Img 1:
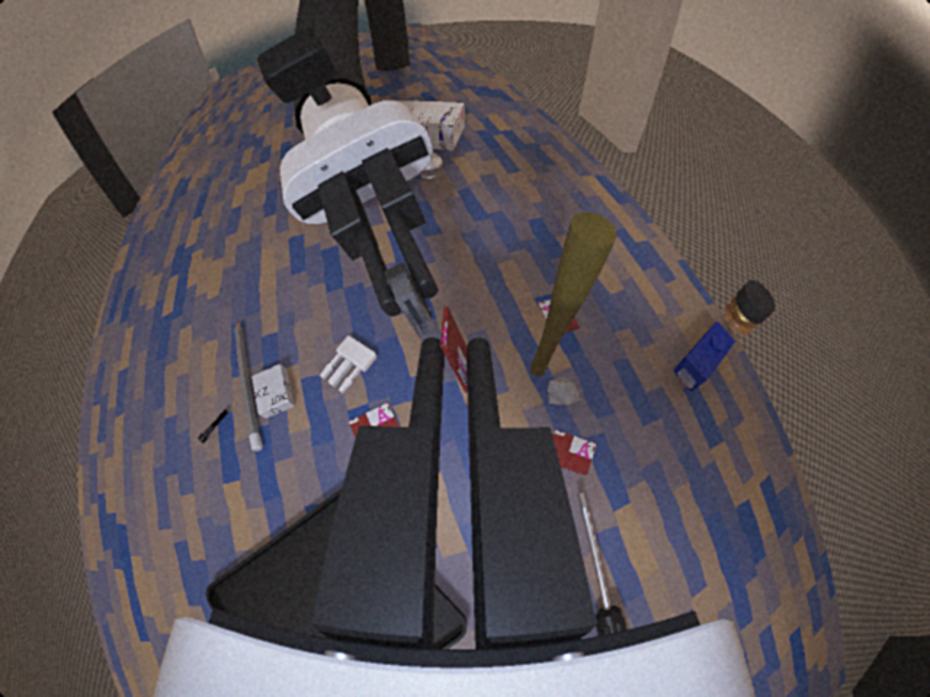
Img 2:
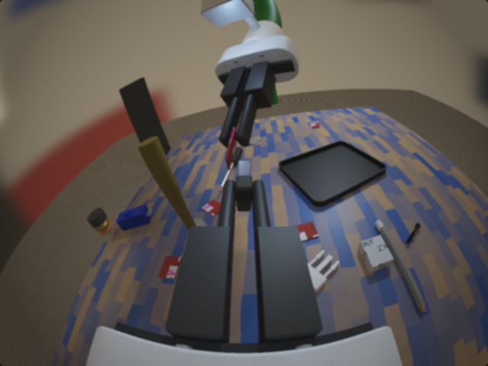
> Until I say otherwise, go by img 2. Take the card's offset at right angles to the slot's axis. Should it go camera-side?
Yes.
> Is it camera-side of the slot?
No.
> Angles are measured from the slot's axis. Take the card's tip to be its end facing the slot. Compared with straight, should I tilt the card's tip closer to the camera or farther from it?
Closer to the camera.
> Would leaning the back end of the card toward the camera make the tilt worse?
Yes
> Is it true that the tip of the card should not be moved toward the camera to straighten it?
No
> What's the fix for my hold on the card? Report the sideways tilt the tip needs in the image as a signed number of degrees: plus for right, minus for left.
11°
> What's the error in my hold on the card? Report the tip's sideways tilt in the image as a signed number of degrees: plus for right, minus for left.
-11°
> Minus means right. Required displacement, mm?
-14 mm
